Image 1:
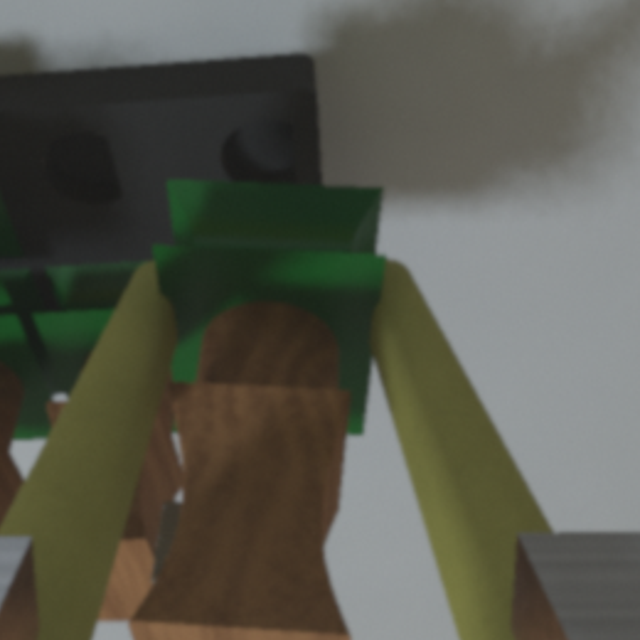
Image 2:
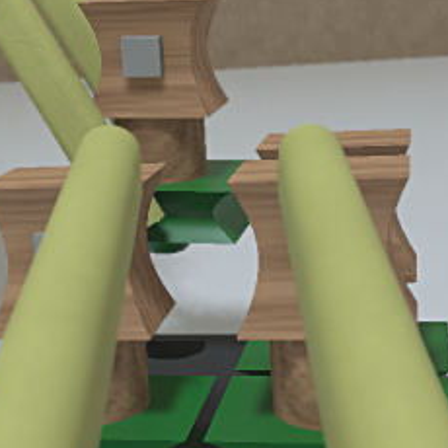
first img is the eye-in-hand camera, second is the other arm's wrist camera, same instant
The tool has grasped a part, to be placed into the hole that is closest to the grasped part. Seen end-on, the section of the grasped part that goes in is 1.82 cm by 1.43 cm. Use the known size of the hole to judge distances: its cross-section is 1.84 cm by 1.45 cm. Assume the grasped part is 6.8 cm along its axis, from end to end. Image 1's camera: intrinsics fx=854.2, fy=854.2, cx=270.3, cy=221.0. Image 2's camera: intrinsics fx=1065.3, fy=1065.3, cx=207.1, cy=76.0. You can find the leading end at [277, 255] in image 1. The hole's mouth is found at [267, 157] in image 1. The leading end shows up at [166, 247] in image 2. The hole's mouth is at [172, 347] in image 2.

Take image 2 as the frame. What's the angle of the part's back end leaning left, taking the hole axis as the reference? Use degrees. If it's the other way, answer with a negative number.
-0.6

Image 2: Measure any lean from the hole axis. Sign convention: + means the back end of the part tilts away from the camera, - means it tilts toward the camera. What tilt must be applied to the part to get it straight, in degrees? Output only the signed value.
+4.4

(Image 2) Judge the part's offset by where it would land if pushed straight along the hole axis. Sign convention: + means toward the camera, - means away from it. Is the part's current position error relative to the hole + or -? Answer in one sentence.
The error is -.

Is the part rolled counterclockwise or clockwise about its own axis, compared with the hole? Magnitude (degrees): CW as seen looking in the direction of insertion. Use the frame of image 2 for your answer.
4.3° clockwise

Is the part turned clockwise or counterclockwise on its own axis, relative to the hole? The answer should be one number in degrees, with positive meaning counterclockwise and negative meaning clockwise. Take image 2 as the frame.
-4.3
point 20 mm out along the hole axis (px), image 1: [267, 227]
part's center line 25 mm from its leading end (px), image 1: [267, 375]
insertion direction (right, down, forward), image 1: [0.00, -0.68, 0.73]
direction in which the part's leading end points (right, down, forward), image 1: [0.06, -0.70, 0.71]
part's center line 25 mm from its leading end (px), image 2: [161, 157]
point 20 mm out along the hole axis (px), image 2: [167, 274]
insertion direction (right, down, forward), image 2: [0.07, 0.99, 0.09]
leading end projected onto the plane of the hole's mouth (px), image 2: [173, 345]
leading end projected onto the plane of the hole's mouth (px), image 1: [276, 156]

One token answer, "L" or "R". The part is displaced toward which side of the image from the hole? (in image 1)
R

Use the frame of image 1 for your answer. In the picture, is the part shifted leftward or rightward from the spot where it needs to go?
It's shifted rightward.
